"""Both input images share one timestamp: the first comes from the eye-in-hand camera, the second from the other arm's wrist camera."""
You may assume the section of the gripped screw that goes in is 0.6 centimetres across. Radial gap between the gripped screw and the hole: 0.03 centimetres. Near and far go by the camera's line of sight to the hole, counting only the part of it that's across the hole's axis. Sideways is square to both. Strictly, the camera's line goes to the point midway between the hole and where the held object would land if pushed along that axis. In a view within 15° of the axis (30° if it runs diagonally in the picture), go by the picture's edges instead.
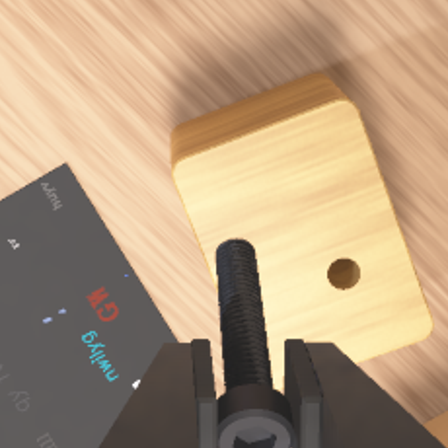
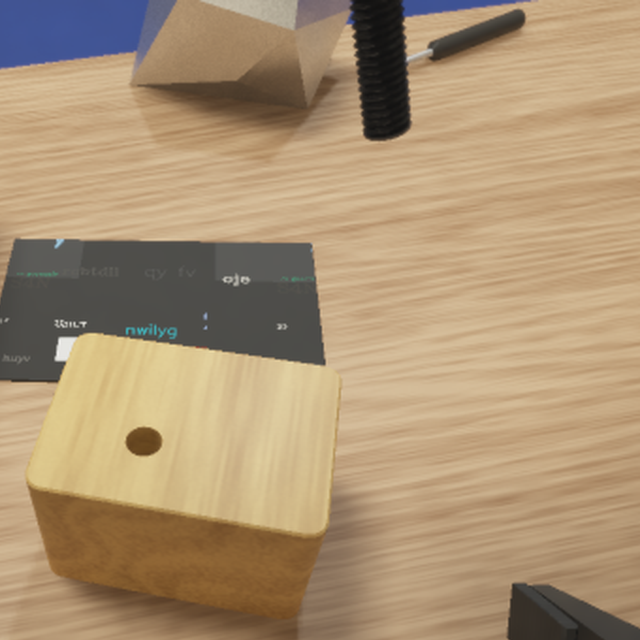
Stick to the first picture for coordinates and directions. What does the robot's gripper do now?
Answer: Swing the gripped screw's rear end 7° to the right and 18° nearer to the camera, pivoting on its leading end. Shift the gripped screw 15.4 mm to the right and 29.5 mm further from the camera. Then slide it straight in.
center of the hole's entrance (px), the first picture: [343, 273]
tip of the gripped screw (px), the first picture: [235, 253]
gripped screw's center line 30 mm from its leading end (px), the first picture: [251, 407]
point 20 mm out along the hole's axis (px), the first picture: [362, 311]
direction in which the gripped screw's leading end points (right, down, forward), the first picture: [0.02, -0.53, 0.85]
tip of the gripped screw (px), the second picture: [387, 131]
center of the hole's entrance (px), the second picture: [144, 441]
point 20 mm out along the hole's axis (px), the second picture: [141, 365]
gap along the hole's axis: 53.3 mm
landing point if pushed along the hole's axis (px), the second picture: [317, 399]
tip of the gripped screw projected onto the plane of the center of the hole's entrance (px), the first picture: [216, 166]
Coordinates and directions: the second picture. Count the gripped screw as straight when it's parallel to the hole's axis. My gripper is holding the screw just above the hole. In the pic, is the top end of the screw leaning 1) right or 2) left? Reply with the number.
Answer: 2
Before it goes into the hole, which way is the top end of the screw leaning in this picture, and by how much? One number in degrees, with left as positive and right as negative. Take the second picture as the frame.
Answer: 17°
